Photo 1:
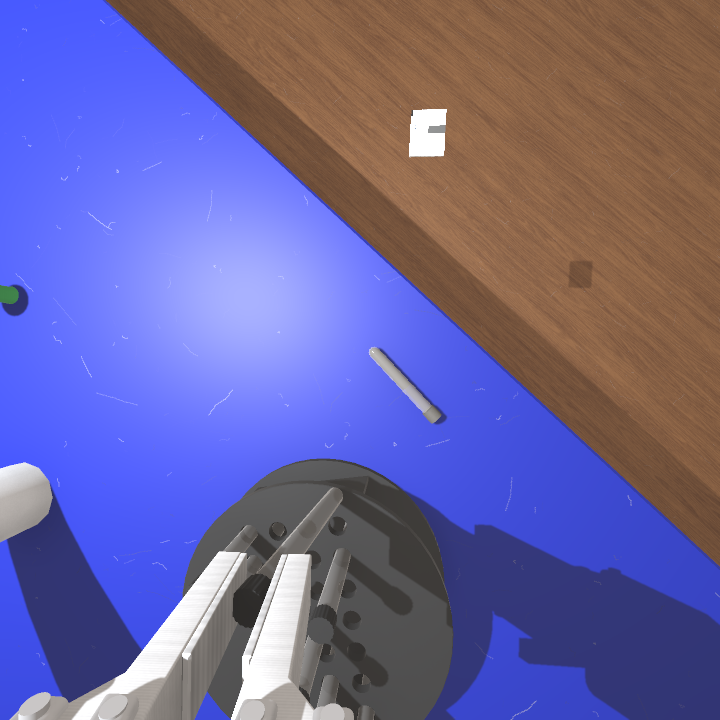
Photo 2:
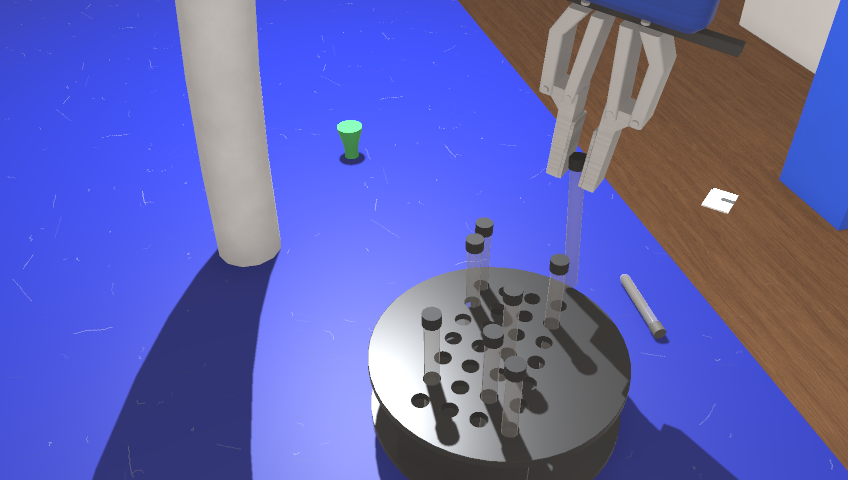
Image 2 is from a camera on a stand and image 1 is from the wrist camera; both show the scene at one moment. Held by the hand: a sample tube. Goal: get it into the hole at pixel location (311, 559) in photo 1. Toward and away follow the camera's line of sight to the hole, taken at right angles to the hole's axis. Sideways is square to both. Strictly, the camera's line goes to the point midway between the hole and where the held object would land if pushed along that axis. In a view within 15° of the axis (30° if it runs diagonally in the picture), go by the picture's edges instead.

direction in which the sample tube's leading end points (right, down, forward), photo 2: [0.06, 0.83, 0.55]
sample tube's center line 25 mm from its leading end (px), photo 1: [322, 512]
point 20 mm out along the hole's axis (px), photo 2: [526, 294]
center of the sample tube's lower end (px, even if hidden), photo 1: [335, 495]
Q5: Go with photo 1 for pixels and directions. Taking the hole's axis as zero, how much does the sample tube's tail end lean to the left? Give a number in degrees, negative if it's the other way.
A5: 6
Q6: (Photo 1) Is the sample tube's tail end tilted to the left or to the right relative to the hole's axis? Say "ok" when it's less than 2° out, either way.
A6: left
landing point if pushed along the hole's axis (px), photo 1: [336, 492]
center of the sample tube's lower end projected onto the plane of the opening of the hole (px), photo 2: [569, 288]
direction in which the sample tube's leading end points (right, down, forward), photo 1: [0.22, 0.04, 0.98]
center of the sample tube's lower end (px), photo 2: [570, 284]
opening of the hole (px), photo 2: [524, 316]
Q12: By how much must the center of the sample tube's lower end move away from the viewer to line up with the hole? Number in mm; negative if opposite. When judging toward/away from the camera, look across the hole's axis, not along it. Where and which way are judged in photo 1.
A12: 44
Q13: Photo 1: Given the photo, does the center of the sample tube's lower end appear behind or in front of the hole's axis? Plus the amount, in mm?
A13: 44 mm in front
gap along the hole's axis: 4 mm
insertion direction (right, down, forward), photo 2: [0.02, 0.78, 0.62]
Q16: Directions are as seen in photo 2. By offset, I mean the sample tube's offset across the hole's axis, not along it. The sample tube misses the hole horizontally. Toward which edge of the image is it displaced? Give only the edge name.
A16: right
